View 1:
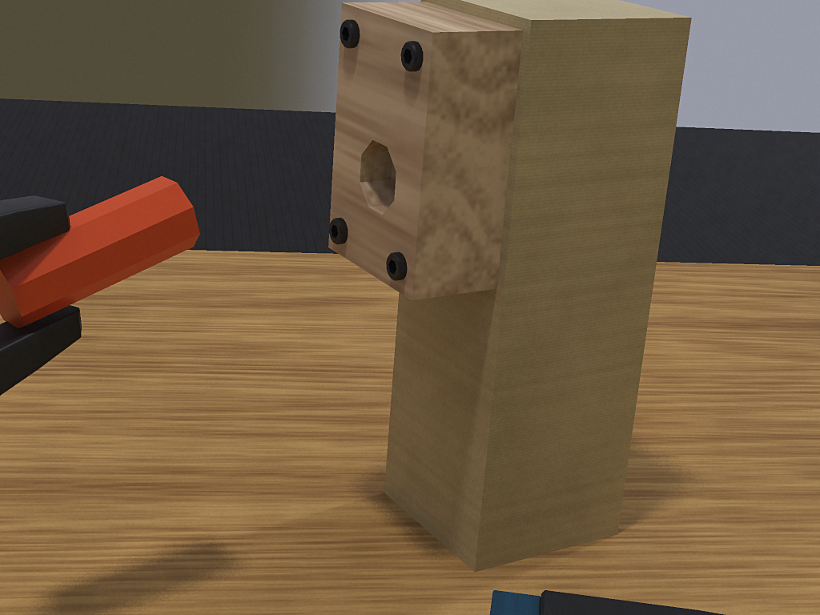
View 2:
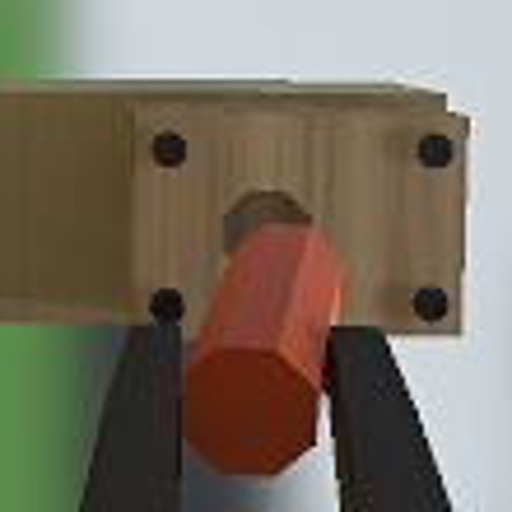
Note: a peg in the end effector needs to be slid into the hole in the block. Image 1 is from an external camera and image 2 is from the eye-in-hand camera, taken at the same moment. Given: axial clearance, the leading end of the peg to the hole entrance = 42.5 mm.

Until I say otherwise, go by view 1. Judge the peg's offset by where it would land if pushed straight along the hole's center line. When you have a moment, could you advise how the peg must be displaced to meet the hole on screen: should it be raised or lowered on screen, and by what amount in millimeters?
Raised, 3.3 mm
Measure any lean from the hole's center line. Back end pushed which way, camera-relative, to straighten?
Away from the camera.
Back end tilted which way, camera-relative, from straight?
Toward the camera.
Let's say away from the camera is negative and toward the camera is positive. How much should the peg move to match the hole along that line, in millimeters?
+3.4 mm
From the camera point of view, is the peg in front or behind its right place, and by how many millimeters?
Behind, 3.4 mm
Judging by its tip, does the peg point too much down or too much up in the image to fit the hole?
up
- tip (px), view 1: [177, 211]
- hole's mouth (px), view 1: [377, 177]
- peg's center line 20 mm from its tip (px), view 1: [86, 252]
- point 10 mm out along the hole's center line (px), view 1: [334, 180]
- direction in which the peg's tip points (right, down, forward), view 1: [0.75, -0.42, 0.52]
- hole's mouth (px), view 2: [266, 235]
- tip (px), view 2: [286, 276]
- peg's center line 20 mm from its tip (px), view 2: [267, 340]
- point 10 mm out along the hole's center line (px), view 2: [276, 246]
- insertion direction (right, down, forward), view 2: [-0.09, -0.10, 0.99]
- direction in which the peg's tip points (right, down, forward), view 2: [0.18, -0.25, 0.95]
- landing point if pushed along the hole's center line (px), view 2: [240, 221]
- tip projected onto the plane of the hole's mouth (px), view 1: [370, 194]
